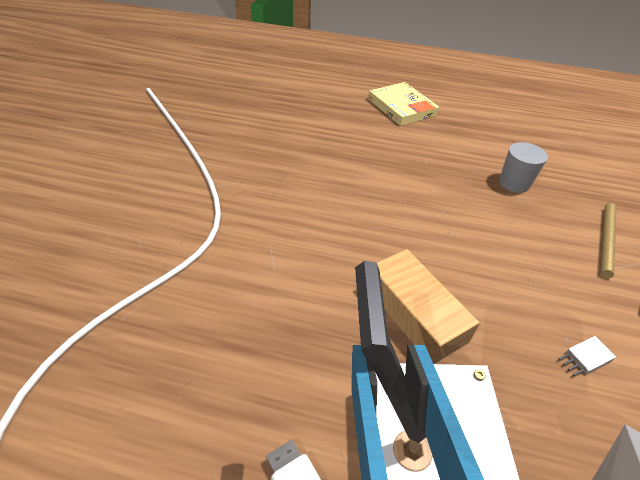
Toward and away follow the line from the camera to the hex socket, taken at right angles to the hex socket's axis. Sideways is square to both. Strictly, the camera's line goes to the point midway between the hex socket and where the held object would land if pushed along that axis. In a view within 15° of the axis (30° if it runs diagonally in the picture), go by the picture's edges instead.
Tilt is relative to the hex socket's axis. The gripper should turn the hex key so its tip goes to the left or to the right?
So the tip goes to the left.
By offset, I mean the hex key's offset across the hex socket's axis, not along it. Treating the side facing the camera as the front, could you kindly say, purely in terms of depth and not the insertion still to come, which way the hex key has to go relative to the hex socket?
Toward the front
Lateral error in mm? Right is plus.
-1.7 mm
